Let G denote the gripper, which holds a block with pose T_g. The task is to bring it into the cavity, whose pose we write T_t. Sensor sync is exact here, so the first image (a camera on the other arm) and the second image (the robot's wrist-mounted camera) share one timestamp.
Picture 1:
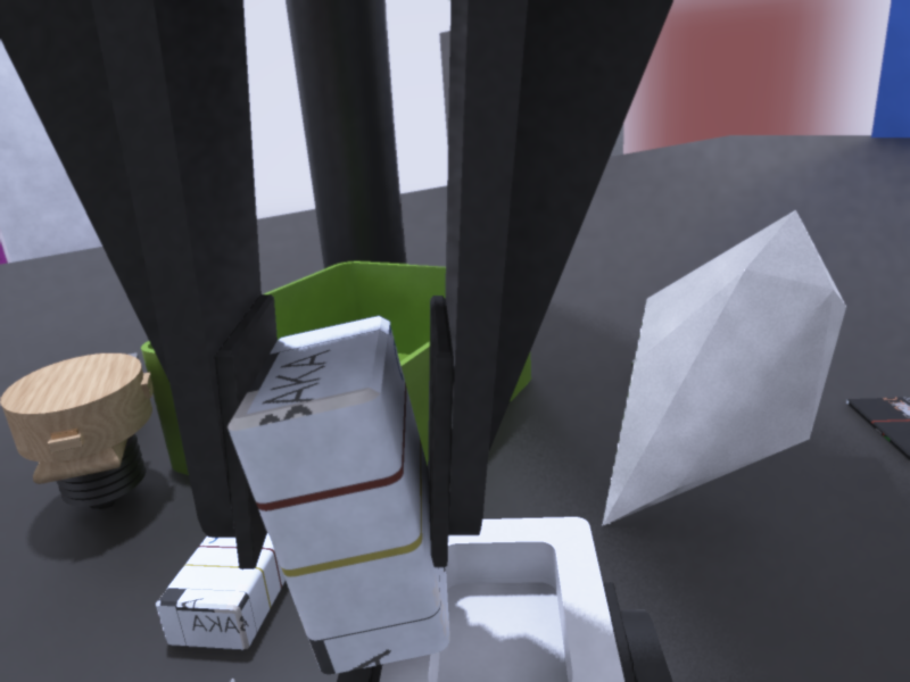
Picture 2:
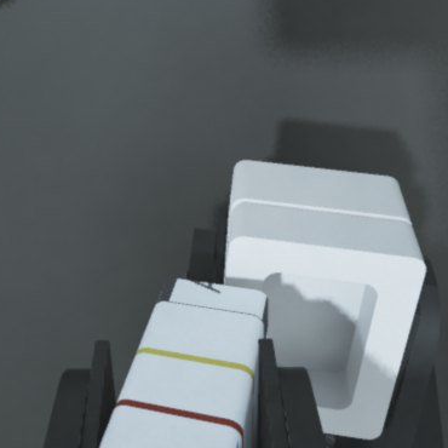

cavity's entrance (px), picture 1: [498, 606]
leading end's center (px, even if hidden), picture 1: [389, 592]
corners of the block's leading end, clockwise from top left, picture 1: [347, 546], [438, 527], [444, 651], [327, 675]
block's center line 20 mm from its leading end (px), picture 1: [351, 469]
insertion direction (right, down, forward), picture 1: [0.08, 0.93, 0.36]
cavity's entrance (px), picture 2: [309, 344]
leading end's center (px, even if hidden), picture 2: [217, 345]
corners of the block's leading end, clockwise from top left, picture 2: [170, 278], [263, 291], [261, 408], [176, 392]
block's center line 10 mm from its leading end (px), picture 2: [204, 394]
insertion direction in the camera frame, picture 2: [0.14, -0.42, 0.90]
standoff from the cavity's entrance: 3 mm
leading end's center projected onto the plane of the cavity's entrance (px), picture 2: [218, 332]
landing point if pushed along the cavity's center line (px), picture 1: [392, 608]
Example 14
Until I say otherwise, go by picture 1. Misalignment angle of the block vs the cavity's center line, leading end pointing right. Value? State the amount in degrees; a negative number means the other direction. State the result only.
8
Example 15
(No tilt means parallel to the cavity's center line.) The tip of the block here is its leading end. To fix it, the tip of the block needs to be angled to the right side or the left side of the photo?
It needs to be angled to the left side.
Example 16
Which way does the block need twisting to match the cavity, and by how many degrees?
Clockwise, 6°
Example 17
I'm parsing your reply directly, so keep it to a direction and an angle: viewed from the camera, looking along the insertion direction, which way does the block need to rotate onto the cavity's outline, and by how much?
clockwise 6°
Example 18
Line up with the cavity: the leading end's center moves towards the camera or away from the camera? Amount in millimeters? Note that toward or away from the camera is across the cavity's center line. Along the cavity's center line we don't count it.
2 mm towards
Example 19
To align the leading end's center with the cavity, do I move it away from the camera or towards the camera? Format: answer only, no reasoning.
towards
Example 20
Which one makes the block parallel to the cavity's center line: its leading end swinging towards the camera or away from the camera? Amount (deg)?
1° away
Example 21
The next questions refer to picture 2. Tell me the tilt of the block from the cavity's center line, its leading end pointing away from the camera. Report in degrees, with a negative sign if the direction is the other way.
1
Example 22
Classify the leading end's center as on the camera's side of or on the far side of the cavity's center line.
camera's side
